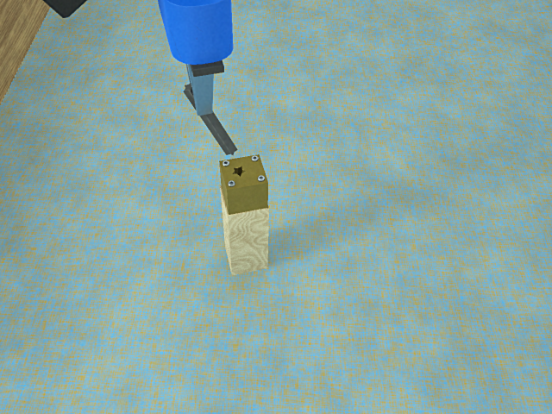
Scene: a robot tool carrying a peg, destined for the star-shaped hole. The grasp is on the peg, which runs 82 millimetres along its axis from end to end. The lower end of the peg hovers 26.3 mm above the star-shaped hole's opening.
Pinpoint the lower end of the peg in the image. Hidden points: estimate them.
(231, 151)

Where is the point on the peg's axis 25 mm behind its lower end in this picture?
(220, 133)

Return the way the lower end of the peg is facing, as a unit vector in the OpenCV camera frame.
[0.35, 0.54, 0.77]

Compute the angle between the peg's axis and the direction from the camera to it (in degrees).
47

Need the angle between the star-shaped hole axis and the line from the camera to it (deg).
43

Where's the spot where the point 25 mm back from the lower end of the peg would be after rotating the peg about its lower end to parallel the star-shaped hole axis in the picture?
(230, 131)

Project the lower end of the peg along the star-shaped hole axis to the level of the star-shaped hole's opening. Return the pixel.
(233, 171)

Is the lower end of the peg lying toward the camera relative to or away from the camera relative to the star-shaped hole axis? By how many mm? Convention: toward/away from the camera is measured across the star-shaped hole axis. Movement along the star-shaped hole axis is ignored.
0 mm

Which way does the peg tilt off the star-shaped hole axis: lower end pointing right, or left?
Right

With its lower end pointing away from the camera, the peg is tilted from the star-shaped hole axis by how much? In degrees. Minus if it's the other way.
2

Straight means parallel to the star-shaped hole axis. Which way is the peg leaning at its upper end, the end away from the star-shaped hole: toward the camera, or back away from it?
Toward the camera

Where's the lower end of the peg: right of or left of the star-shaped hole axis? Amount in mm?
5 mm left
